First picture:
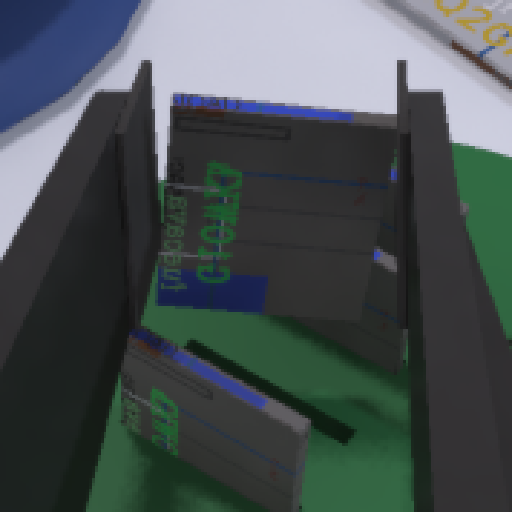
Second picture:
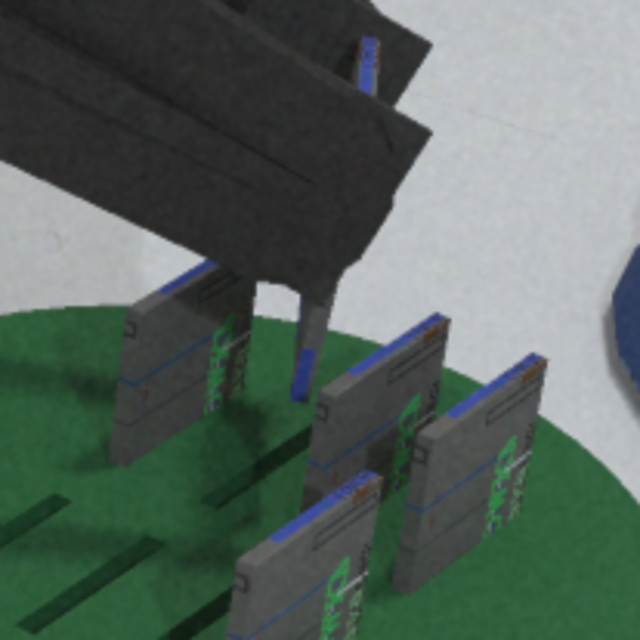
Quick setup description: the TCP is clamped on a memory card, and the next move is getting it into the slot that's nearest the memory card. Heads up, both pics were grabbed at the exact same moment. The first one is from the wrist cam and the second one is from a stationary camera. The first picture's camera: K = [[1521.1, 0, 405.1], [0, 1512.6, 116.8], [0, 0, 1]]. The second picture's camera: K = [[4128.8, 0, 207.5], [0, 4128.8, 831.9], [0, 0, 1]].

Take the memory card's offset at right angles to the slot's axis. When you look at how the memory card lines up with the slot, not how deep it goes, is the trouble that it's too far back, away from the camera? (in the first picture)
Yes

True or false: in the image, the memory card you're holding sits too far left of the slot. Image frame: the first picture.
True

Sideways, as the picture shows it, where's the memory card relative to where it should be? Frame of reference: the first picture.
Too far left

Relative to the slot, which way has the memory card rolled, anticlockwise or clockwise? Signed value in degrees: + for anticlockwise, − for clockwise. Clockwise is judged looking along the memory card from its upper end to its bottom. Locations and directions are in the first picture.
30

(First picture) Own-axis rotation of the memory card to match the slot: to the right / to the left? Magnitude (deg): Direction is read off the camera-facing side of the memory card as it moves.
Left, 30°

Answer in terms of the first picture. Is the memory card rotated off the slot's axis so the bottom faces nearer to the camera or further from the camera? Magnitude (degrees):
Nearer, 5°
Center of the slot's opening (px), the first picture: [266, 390]
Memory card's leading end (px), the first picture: [258, 308]
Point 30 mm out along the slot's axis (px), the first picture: [279, 241]
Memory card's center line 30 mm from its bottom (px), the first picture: [285, 123]
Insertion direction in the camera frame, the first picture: [-0.11, 0.68, 0.72]
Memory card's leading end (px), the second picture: [304, 345]
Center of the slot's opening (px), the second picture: [268, 464]
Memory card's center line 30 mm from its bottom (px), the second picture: [363, 105]
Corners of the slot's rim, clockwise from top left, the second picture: [197, 501], [317, 419], [336, 428], [217, 509]
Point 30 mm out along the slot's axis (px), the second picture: [302, 223]
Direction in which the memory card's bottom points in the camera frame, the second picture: [-0.19, 0.77, 0.61]
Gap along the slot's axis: 14.4 mm
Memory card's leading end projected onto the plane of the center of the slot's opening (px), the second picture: [287, 458]
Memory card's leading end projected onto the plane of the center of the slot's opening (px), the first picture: [253, 375]

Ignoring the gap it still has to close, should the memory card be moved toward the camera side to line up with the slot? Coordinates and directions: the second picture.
Yes

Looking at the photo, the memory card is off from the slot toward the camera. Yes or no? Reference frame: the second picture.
No
